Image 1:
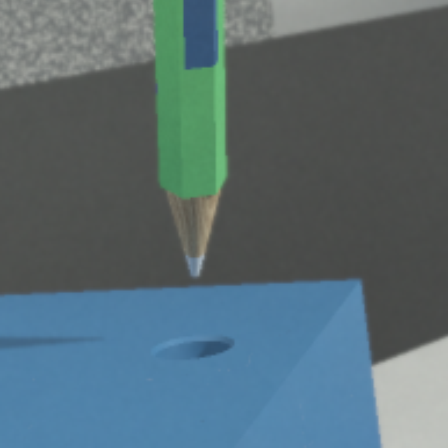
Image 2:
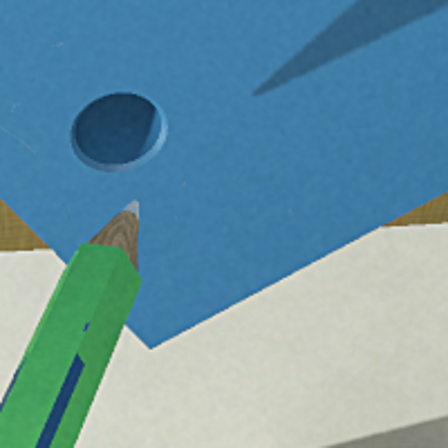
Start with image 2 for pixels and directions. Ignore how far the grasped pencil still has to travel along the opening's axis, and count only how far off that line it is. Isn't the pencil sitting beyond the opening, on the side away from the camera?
Yes
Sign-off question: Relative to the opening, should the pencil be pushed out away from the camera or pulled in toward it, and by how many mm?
In toward the camera, 3.1 mm
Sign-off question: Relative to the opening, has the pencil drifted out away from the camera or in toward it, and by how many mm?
Out away from the camera, 3.1 mm
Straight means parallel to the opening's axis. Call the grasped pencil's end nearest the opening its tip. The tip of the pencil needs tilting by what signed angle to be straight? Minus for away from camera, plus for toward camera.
+12°
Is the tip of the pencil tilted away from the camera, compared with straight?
Yes
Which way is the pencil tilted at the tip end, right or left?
Right
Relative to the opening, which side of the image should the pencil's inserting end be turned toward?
Left
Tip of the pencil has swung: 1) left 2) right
2
